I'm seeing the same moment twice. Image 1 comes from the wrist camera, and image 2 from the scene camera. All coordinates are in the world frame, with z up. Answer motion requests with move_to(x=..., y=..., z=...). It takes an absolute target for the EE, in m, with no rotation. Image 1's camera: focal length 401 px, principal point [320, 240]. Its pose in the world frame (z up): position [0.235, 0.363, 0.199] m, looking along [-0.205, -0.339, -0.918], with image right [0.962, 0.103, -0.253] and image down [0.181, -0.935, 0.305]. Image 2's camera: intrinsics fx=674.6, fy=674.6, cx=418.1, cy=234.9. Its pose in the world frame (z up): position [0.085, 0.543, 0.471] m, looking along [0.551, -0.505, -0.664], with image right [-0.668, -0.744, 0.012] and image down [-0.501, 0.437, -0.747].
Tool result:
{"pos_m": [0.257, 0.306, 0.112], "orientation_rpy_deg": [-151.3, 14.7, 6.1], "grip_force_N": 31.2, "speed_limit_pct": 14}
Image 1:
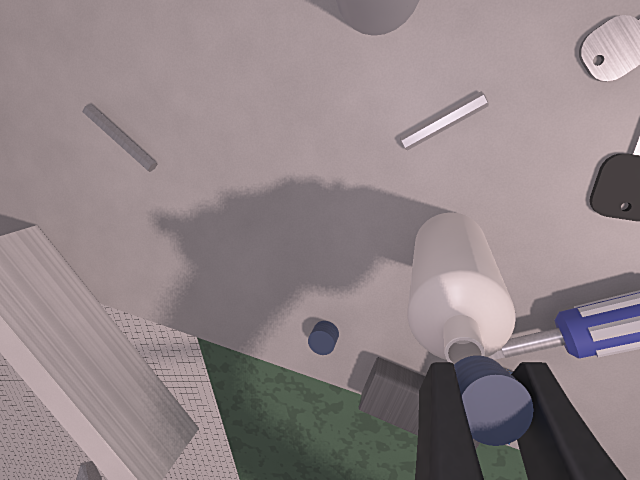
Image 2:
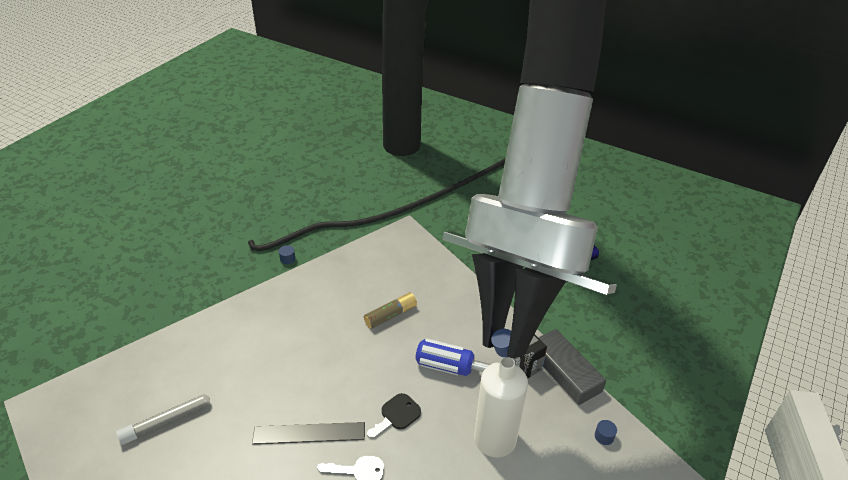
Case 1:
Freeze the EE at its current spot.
move_to(x=0.257, y=0.306, z=0.112)
